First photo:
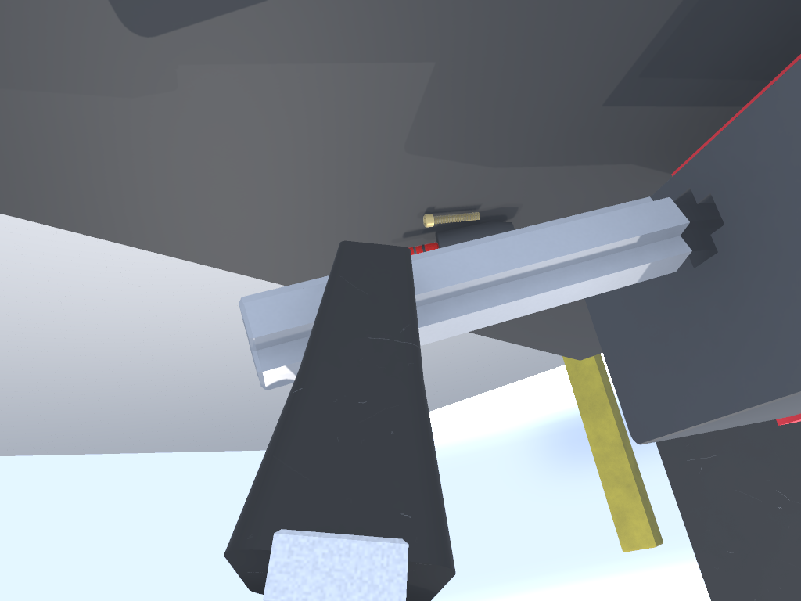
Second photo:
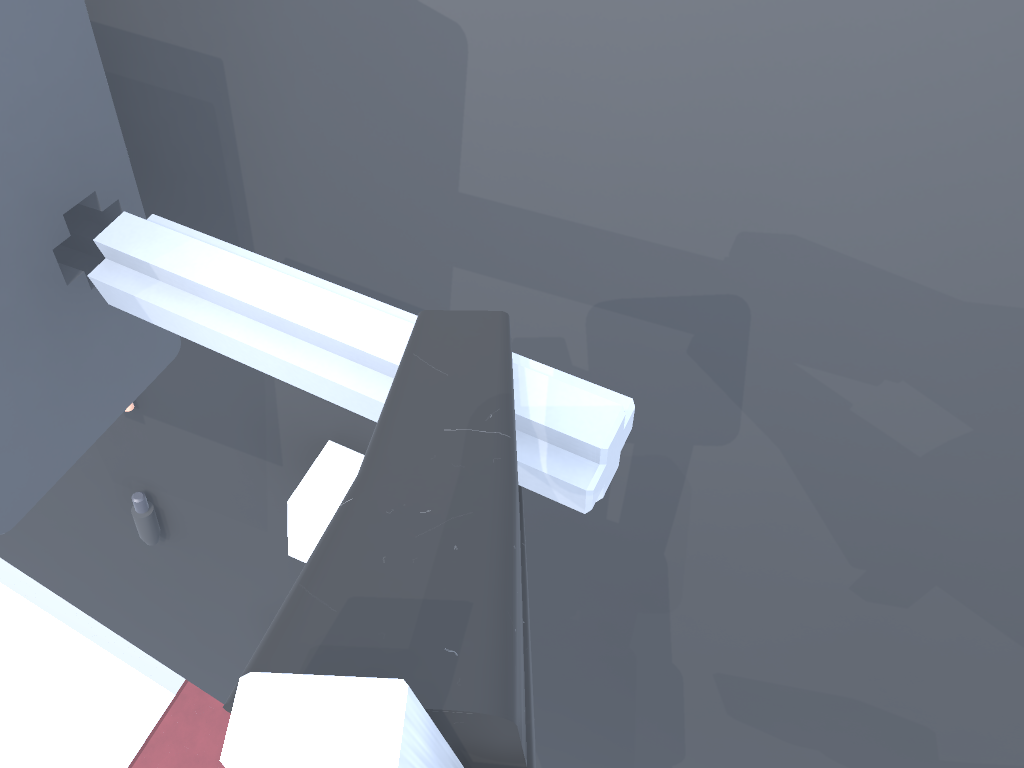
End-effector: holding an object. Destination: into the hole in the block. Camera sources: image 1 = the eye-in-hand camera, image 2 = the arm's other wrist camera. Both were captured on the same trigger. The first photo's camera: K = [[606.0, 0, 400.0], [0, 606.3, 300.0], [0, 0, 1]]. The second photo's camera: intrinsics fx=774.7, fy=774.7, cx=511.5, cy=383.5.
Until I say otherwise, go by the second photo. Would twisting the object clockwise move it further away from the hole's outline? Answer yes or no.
No
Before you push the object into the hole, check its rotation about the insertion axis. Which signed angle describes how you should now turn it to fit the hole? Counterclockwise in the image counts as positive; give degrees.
-11°
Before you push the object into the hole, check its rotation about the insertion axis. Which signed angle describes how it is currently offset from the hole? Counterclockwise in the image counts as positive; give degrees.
+11°
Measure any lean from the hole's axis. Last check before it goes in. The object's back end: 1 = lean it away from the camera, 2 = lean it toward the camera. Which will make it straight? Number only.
1
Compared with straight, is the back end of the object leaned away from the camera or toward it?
Toward the camera
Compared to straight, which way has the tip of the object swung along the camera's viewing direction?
Away from the camera
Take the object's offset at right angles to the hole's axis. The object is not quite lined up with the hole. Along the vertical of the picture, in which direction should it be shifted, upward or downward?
Upward
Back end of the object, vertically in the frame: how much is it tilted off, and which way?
3°, down
